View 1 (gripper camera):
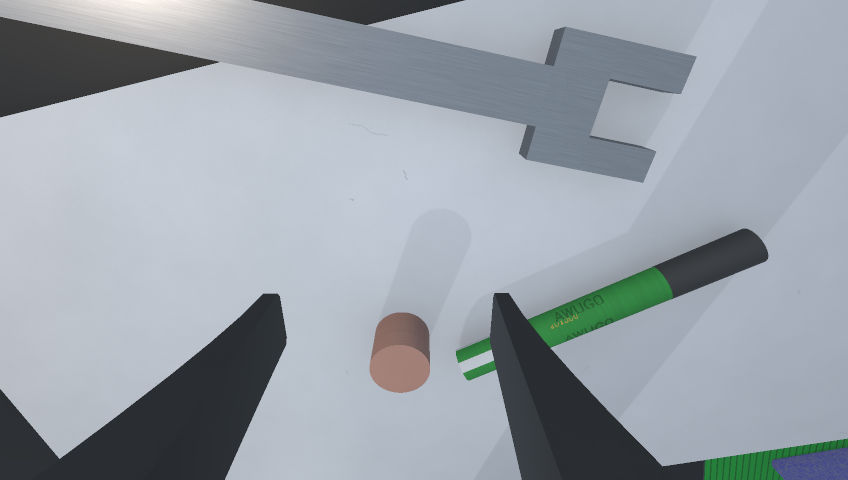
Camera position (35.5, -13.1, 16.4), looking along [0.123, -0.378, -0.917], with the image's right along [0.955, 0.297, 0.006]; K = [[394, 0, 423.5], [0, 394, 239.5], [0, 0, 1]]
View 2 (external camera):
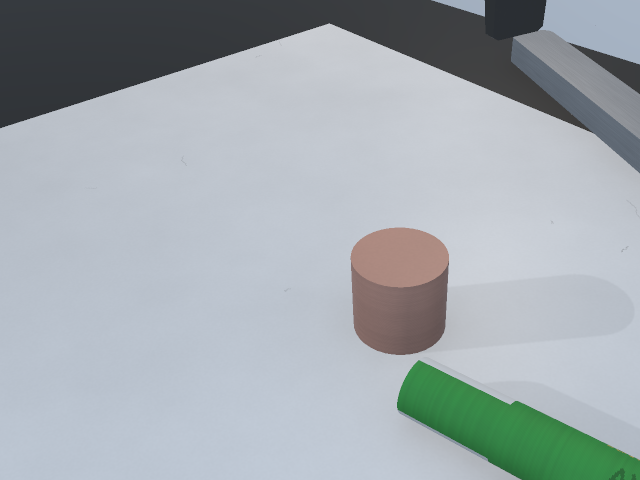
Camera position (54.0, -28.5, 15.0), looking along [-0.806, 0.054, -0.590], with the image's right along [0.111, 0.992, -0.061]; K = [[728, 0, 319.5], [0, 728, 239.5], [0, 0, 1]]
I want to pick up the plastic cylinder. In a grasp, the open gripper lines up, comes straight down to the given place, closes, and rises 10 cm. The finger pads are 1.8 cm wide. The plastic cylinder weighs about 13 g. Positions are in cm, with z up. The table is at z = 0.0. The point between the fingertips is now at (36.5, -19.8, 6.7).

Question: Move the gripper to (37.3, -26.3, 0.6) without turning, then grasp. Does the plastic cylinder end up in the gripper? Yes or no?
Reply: Yes
